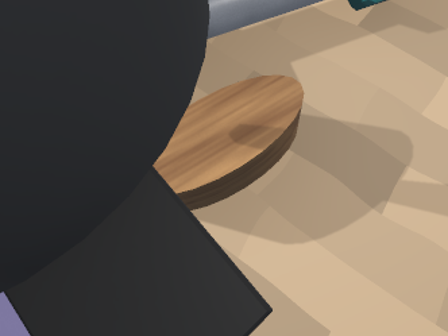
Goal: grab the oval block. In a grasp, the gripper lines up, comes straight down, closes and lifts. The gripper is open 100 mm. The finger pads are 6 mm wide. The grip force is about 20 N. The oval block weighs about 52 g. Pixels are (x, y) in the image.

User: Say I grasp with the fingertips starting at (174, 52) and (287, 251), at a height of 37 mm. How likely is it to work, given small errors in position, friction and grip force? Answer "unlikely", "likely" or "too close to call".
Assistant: too close to call
